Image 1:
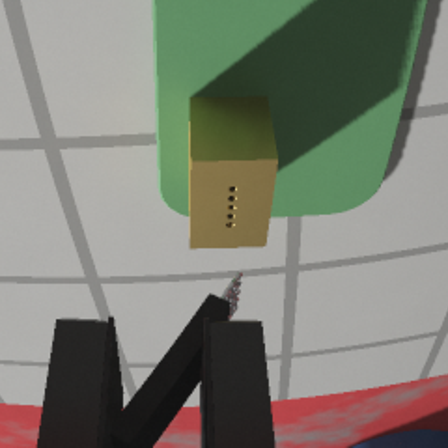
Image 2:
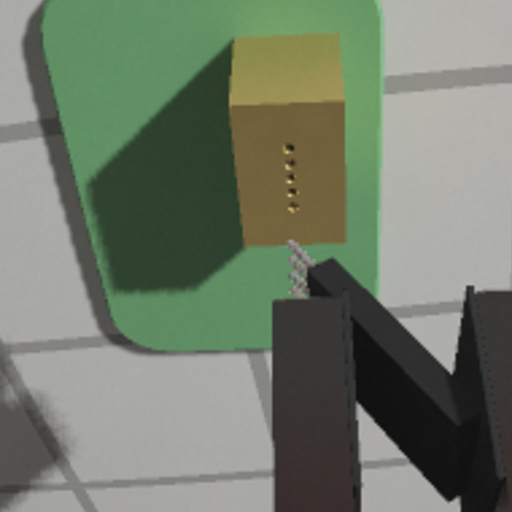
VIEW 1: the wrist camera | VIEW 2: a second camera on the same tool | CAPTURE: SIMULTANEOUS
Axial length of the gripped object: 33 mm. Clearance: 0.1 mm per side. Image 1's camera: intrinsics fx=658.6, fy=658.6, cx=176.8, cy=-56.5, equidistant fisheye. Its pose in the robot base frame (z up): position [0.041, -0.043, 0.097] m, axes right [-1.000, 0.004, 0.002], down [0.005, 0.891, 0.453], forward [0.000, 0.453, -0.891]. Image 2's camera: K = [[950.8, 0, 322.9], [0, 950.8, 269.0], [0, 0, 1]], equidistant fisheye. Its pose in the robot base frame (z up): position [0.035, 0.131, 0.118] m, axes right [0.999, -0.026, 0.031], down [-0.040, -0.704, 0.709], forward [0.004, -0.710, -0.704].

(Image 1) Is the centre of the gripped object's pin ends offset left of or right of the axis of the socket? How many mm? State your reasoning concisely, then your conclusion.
Tip at [237, 290], socket at [231, 207]
Gap along the axis ≈ 18.0 mm
Pushed straight in, it lands at [231, 207]
Its miss has a component of 0.1 px left
Scale that way ≈ 5.59 px/mm
Offset = 0.1 / 5.59 = 0.0 mm
=> 0.0 mm
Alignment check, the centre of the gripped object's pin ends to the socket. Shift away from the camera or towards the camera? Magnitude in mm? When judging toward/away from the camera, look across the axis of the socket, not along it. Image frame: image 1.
0.0 mm
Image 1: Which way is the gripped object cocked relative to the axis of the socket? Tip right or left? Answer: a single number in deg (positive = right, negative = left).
32
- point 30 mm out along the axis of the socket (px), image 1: [242, 353]
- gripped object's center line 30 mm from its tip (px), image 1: [133, 436]
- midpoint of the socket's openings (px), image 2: [291, 178]
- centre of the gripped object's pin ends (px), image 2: [292, 274]
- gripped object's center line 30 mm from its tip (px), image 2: [448, 439]
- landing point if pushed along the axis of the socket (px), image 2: [291, 178]
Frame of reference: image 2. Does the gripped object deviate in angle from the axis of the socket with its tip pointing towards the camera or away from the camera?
away
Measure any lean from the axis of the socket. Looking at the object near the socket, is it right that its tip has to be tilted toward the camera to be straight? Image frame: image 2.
Yes
